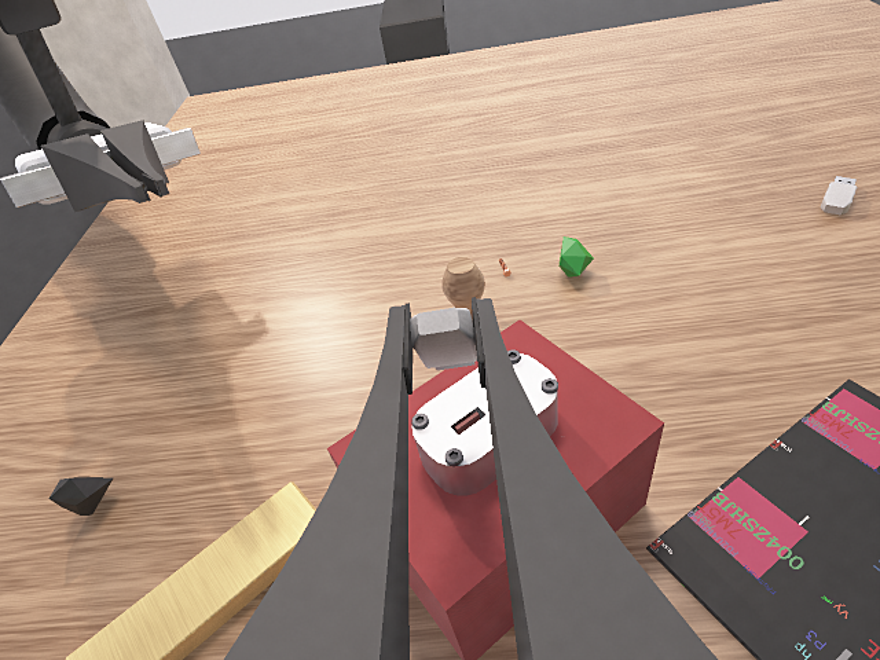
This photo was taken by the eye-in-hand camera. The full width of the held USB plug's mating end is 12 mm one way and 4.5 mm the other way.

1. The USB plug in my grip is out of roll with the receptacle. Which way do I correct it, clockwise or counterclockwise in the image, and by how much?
Counterclockwise, by 34°.
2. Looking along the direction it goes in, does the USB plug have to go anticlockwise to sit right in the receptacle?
Yes
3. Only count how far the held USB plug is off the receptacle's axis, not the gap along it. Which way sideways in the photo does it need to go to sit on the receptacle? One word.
right
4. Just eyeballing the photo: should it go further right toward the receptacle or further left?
It should go further right.
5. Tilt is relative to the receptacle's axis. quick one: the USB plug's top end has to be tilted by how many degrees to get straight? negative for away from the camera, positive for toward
-27°
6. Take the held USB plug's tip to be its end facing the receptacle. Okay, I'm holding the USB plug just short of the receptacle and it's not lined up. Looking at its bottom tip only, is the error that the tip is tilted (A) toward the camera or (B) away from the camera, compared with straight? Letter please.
B
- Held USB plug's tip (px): (454, 360)
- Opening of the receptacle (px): (468, 420)
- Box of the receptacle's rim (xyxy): [449, 406, 486, 435]
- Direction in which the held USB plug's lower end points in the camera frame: [0.13, 0.30, 0.95]
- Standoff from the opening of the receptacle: 31.7 mm
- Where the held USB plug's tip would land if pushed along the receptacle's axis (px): (466, 422)
